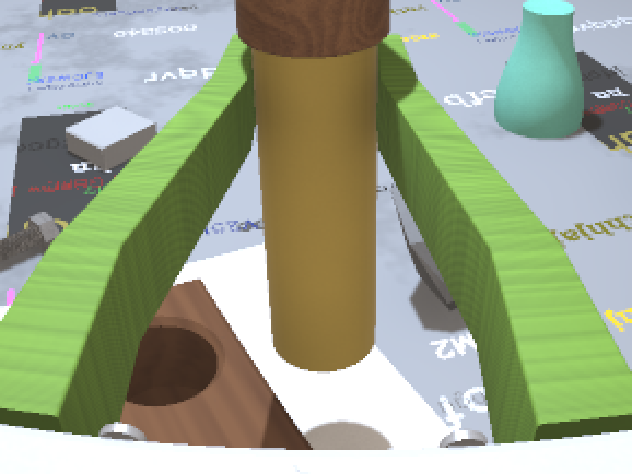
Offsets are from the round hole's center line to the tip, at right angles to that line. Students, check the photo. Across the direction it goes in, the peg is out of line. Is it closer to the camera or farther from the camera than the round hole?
Farther

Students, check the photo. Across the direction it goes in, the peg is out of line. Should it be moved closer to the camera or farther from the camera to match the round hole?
Closer

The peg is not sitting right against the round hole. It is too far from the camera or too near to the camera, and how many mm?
Too far from the camera, by 1.7 mm.

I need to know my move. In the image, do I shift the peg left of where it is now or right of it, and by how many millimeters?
Left of it, 43.9 mm

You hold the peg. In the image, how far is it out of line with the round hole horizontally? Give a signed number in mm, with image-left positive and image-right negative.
-43.9 mm
